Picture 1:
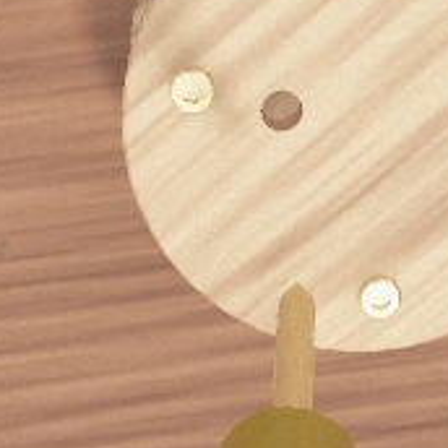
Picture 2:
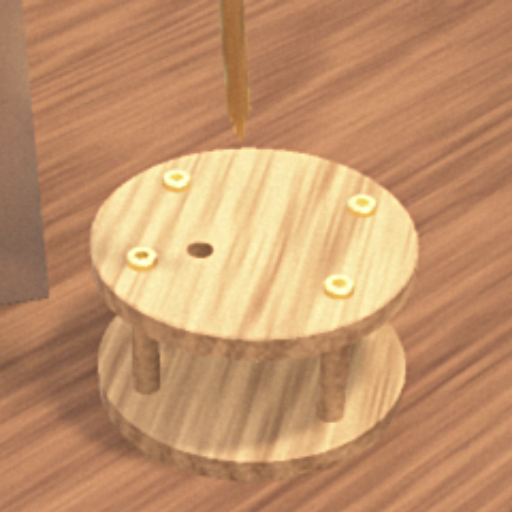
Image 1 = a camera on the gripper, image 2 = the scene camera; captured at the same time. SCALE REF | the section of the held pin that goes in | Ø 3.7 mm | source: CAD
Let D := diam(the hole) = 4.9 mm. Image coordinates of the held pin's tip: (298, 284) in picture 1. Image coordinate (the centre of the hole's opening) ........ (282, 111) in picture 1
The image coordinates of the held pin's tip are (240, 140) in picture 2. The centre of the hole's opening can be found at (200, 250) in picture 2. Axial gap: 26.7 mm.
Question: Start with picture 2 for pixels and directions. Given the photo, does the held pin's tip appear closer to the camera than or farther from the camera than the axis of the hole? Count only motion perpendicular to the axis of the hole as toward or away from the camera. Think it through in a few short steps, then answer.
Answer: Picture 2: leading end at (240, 140), hole at (200, 250)
Picture 1: leading end at (298, 284), hole at (282, 111)
Let g be the gap along the axis, d the offset away from picture 2's camera, and s the offset to the right in picture 2
s ≈ 6.6 mm
In picture 2 it looks 17.0 mm out along the axis: 0.82 g + 0.58 d - 0.01 s = 17.0
In picture 1 it looks 17.7 mm out along the axis: 0.29 g - 0.66 d + 0.69 s = 17.7
Solving: g = 26.6 mm, d = -8.2 mm
So: Closer

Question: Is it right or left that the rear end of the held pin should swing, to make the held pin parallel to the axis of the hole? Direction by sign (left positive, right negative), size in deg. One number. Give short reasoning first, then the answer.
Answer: Leading end at (240, 140)
20 mm back along its center line: (232, 24)
If it were straight, that would be at (242, 22)
The difference has a component of 9.6 px left
At about 6.74 px/mm, that's 9.6 / 6.74 = 1.4 mm
Its rear end leans asin(1.4 / 20) = 4° that way, so its leading end points right
So: -4

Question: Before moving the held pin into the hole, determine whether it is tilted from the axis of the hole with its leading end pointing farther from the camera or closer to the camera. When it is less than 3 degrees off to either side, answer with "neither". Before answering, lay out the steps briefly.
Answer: Leading end at (240, 140)
20 mm back along its center line: (232, 24)
If it were straight, that would be at (242, 22)
The difference has a component of 2.3 px closer to the camera
At about 3.24 px/mm, that's 2.3 / 3.24 = 0.7 mm
Its rear end leans asin(0.7 / 20) = 2° that way, so its leading end points farther from the camera
So: neither
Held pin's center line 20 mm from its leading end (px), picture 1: (293, 364)
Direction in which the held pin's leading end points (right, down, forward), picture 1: [0.03, -0.47, 0.88]
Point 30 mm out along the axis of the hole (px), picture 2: (198, 94)
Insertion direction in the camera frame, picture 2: [-0.03, 0.71, 0.70]
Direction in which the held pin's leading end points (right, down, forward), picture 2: [0.04, 0.68, 0.73]
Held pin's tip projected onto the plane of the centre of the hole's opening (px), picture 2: (238, 278)
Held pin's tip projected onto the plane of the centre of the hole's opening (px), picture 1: (284, 198)
